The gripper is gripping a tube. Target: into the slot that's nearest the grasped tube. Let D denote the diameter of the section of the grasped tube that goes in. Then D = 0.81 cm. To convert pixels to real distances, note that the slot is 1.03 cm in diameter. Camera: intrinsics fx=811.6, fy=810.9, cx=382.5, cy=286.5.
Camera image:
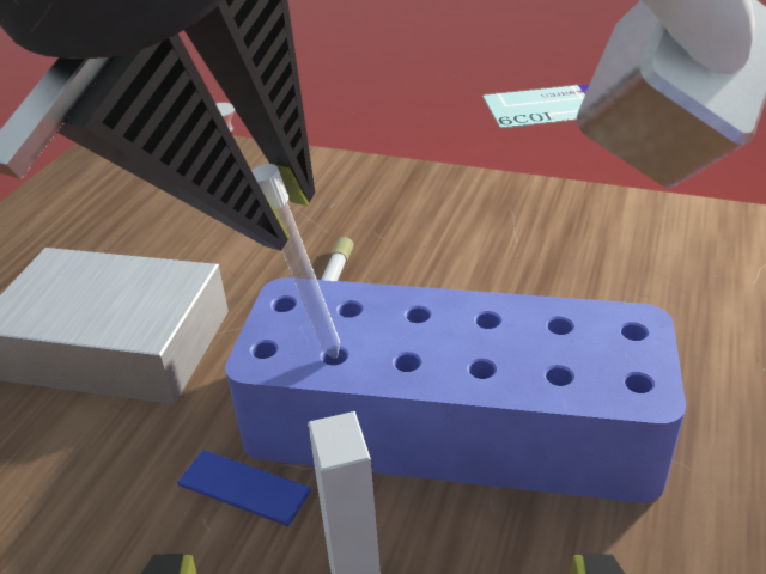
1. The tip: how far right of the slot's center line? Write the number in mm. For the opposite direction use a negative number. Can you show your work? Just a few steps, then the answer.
Tip at (335, 356), slot at (334, 355)
Gap along the axis ≈ 0.3 mm
Pushed straight in, it lands at (335, 357)
Its miss has a component of 0.6 px right
Scale that way ≈ 2.45 px/mm
Offset = 0.6 / 2.45 = 0.2 mm
So: 0.2
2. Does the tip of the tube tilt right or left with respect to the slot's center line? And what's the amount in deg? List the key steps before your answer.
Tip at (335, 356)
50 mm back along its center line: (299, 266)
If it were straight, that would be at (323, 257)
The difference has a component of 24.9 px left
At about 2.72 px/mm, that's 24.9 / 2.72 = 9.2 mm
Its tail end leans asin(9.2 / 50) = 11° that way, so its tip points right
So: 11° right
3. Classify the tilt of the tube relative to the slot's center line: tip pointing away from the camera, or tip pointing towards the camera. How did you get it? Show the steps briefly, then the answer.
Tip at (335, 356)
50 mm back along its center line: (299, 266)
If it were straight, that would be at (323, 257)
The difference has a component of 3.8 px towards the camera
At about 1.58 px/mm, that's 3.8 / 1.58 = 2.4 mm
Its tail end leans asin(2.4 / 50) = 3° that way, so its tip points away from the camera
So: away
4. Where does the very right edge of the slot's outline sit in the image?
(346, 353)
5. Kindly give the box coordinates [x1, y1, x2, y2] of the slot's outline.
[322, 346, 346, 363]
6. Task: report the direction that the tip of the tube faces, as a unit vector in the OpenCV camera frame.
[0.22, 0.72, 0.65]
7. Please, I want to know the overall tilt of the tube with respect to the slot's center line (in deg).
11
